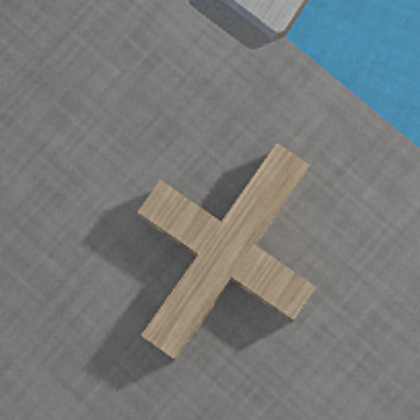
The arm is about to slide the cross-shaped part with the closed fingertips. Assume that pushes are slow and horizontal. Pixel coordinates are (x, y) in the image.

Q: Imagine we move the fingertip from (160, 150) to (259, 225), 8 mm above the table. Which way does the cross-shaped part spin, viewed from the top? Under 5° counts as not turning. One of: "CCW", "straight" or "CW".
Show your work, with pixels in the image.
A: In the image, it goes mostly right.
The center of mass is at (226, 251).
The push's line passes above the center of mass.
Pushing right, above the center of mass, turns it clockwise.
Answer: CW
